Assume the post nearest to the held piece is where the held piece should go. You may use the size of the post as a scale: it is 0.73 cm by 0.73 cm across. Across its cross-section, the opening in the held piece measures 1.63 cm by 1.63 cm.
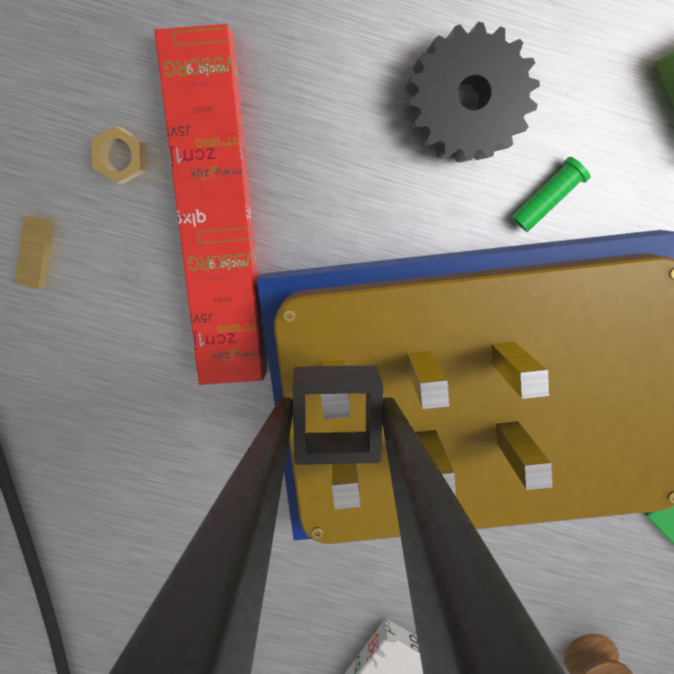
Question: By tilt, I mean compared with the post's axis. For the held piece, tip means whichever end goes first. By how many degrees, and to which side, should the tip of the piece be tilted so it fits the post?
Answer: 2.7° to the right
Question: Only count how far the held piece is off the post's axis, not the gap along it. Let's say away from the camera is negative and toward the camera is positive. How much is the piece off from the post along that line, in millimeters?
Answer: +1.0 mm
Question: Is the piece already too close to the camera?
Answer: Yes
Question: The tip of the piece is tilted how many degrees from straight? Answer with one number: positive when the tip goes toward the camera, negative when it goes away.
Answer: +4.1°
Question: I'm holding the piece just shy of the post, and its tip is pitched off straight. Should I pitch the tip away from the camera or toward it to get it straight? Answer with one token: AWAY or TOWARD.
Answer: AWAY
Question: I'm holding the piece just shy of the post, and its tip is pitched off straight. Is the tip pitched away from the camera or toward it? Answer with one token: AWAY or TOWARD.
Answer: TOWARD
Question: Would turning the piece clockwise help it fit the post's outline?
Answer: No.
